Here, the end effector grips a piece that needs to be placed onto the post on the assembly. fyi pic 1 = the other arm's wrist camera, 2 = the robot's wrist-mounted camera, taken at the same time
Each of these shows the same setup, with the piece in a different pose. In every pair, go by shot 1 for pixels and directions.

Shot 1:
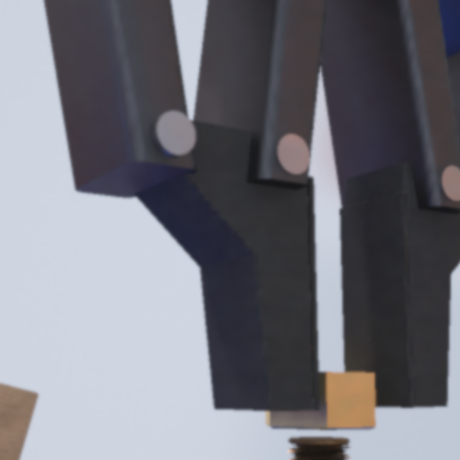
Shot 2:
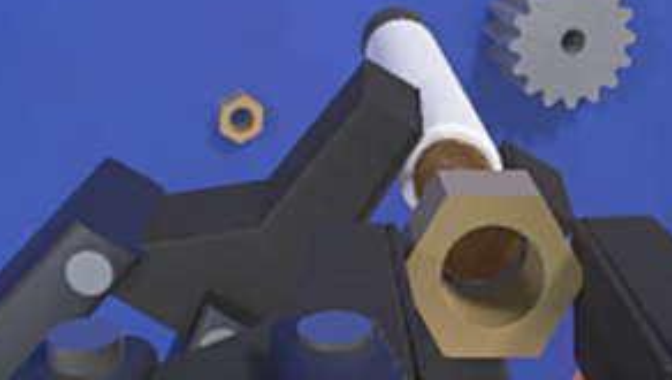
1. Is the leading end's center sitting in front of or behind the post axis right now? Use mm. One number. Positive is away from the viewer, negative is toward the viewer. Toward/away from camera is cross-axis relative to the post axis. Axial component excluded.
0.0
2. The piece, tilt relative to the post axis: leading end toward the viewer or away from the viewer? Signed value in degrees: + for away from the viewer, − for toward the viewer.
0
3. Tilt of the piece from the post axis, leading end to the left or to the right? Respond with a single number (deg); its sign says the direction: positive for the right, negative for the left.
0

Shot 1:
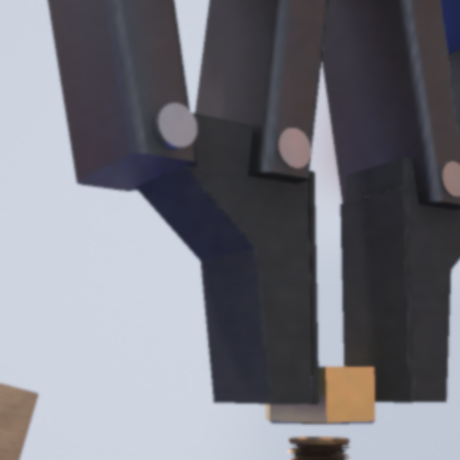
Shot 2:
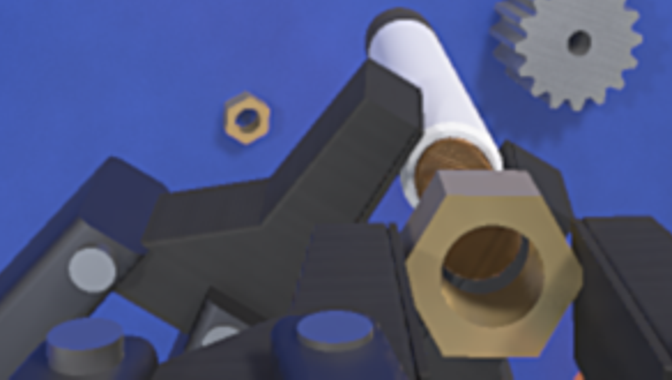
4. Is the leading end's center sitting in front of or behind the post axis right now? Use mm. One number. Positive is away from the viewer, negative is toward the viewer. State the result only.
0.0
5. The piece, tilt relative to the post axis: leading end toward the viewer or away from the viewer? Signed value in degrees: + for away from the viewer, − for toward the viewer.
0
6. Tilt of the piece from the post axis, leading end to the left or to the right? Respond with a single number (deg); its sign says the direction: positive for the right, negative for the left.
0

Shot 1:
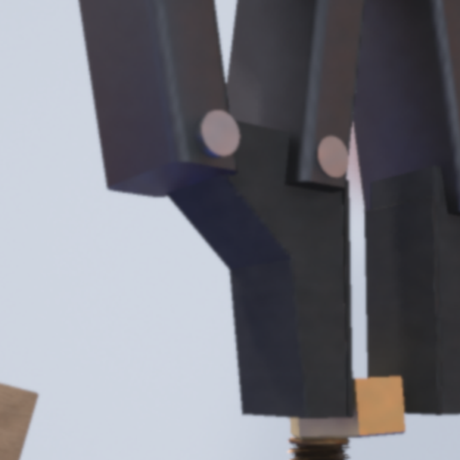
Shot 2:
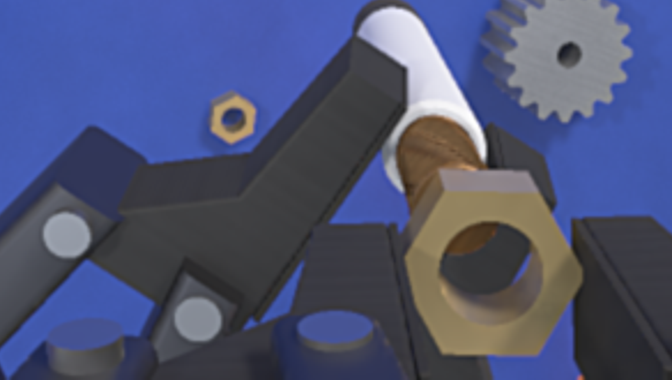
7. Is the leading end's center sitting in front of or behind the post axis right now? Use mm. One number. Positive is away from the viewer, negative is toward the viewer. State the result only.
-0.8
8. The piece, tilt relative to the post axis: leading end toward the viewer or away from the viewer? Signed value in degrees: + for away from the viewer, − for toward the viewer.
0
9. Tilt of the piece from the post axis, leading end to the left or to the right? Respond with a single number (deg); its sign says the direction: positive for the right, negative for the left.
3
